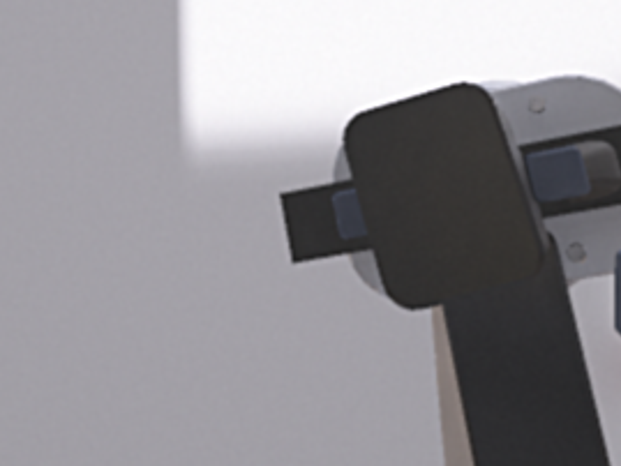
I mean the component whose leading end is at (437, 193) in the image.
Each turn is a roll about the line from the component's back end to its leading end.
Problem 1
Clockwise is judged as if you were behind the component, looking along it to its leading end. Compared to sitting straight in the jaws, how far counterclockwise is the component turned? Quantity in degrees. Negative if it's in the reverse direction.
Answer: -4

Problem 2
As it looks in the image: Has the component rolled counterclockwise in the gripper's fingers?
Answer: Yes
